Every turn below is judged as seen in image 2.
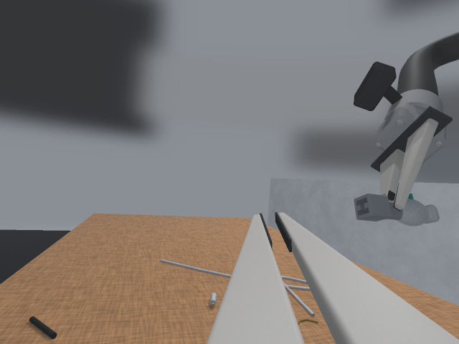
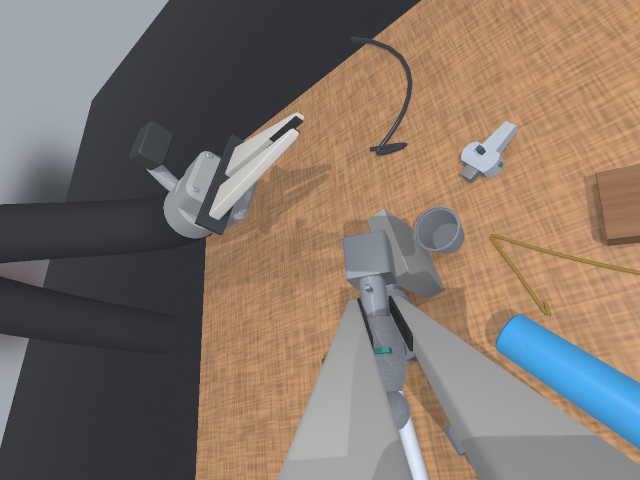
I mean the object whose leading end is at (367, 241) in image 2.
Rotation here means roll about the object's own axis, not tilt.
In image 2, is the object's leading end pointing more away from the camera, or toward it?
Away
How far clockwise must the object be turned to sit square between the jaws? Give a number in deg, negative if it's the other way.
18
